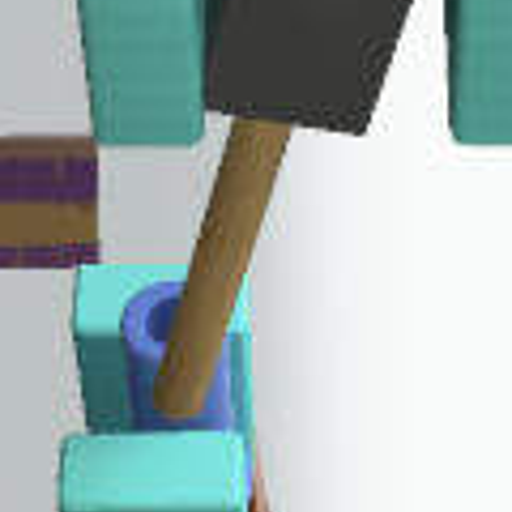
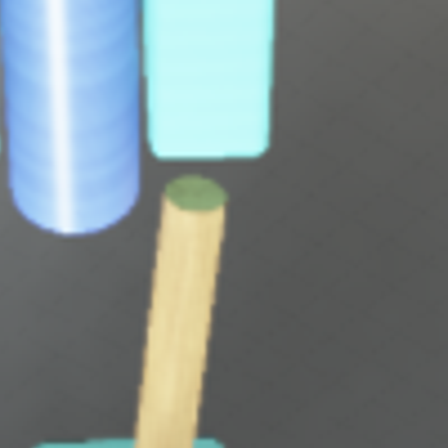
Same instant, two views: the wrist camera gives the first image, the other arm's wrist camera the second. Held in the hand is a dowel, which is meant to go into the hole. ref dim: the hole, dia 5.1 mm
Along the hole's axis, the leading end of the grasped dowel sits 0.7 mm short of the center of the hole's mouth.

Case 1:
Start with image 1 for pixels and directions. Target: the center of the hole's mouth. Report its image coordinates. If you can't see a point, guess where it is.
(173, 320)

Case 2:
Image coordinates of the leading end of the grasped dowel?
(177, 399)

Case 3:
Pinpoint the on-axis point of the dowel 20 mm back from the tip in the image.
(225, 243)

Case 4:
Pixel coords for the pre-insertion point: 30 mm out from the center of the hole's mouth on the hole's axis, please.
(152, 98)

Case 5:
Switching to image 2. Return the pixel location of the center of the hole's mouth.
(75, 186)

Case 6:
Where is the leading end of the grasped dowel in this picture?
(195, 195)

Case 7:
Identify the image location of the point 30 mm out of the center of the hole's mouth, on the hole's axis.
(85, 419)

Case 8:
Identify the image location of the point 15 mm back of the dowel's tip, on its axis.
(175, 351)

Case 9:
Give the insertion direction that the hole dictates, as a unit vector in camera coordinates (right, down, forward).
[-0.01, -0.67, -0.74]

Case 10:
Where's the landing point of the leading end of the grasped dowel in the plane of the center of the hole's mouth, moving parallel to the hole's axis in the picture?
(195, 188)

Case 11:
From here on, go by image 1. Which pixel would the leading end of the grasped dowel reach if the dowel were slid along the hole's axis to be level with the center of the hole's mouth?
(177, 404)

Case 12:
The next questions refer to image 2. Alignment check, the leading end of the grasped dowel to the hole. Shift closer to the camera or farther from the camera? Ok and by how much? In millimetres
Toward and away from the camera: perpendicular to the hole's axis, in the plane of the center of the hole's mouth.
0.4 mm farther

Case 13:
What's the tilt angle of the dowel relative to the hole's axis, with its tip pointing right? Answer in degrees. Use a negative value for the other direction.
6

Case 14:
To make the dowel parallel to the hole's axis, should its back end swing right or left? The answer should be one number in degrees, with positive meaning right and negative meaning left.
6

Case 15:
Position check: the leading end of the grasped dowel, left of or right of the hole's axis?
Right

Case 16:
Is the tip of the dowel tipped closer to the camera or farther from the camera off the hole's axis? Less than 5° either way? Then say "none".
Farther

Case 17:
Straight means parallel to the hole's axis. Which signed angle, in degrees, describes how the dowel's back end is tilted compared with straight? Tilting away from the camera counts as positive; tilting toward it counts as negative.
-14°
